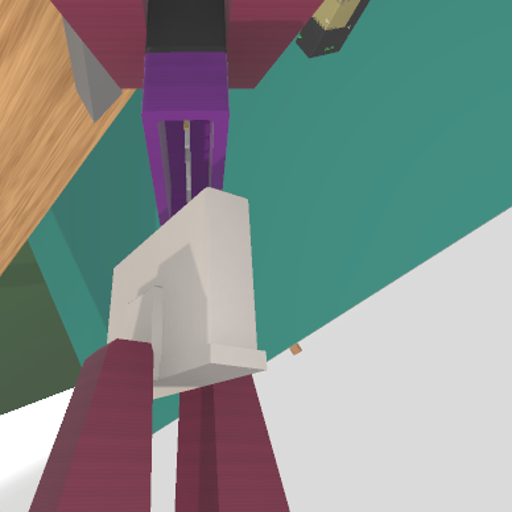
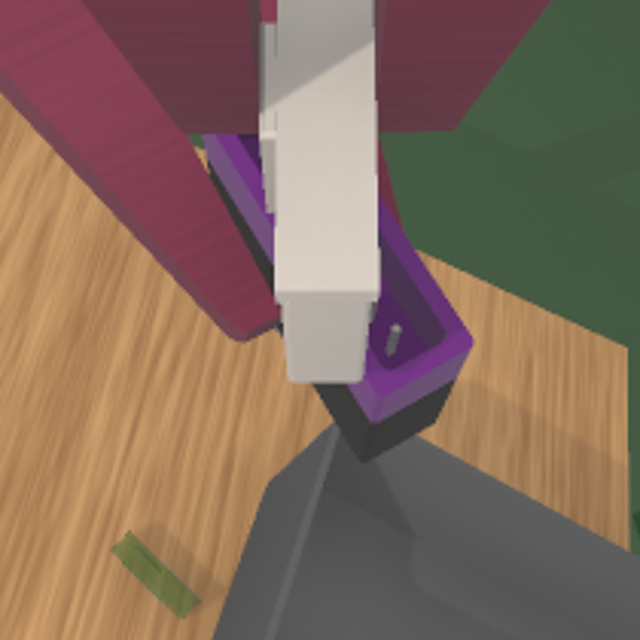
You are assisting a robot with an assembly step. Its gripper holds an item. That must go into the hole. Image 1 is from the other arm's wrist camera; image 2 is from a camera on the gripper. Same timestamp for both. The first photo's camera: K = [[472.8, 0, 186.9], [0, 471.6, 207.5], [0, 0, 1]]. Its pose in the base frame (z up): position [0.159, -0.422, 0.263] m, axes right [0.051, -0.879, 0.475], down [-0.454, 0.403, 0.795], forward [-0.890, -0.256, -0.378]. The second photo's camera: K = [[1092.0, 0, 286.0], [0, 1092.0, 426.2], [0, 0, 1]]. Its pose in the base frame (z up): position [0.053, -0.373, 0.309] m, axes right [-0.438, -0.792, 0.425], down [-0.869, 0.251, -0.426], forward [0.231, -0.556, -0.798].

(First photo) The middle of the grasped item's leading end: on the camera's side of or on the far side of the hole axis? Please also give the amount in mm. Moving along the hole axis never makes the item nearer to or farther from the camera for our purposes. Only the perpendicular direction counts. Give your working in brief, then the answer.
The first photo: leading end at (171, 238), hole at (188, 184)
The second photo: leading end at (324, 216), hole at (332, 220)
Let g be the gap along the axis, d the offset away from the first photo's camera, and s the offset to the right in the first photo
s ≈ -2.5 mm
In the first photo it looks 8.3 mm out along the axis: 0.87 g + 0.5 d + 0.01 s = 8.3
In the second photo it looks 0.3 mm out along the axis: 0.43 g - 0.76 d + 0.49 s = 0.3
Solving: g = 8.1 mm, d = 2.6 mm
Final answer: Far side, 2.6 mm

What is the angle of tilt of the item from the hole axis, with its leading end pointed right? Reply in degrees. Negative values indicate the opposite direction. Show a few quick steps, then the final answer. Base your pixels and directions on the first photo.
Leading end at (171, 238)
20 mm back along its center line: (167, 371)
If it were straight, that would be at (168, 372)
The difference has a component of 1.1 px left
At about 7.38 px/mm, that's 1.1 / 7.38 = 0.1 mm
Its rear end leans asin(0.1 / 20) = 0° that way
Final answer: 0

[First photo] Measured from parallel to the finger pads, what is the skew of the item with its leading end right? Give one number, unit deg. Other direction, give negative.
0

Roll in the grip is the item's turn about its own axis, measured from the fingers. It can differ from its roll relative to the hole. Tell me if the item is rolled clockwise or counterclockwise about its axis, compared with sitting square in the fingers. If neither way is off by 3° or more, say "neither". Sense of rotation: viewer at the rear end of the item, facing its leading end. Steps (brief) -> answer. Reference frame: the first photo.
Across its leading end, its midline runs from (151, 233) to (190, 242)
Square in the fingers, that would run from (151, 233) to (190, 242)
So it's rolled about 0°
Final answer: neither

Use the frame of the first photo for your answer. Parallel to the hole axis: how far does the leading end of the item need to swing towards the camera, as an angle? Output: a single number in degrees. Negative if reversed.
+2

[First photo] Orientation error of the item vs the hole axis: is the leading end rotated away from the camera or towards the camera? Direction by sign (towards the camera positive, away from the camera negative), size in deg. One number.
-2

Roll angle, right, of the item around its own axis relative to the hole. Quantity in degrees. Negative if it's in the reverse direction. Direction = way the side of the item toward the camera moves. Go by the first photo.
+30

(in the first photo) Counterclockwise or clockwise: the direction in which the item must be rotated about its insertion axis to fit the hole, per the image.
counterclockwise

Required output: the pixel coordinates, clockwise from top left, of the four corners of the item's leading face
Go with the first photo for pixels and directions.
(112, 267), (206, 184), (250, 197), (146, 274)

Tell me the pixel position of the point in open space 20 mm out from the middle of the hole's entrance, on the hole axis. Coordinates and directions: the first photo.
(187, 308)

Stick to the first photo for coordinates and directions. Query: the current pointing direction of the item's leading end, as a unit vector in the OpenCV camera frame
[0.01, -0.87, 0.49]

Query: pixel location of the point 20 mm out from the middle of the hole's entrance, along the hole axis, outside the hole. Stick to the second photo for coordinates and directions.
(340, 114)

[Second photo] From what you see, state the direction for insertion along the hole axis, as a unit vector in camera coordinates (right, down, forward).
[0.01, 0.25, 0.97]

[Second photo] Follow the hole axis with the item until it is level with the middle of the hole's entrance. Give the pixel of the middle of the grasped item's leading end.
(322, 252)

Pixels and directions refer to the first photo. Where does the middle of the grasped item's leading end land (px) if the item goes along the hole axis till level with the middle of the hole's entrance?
(172, 192)
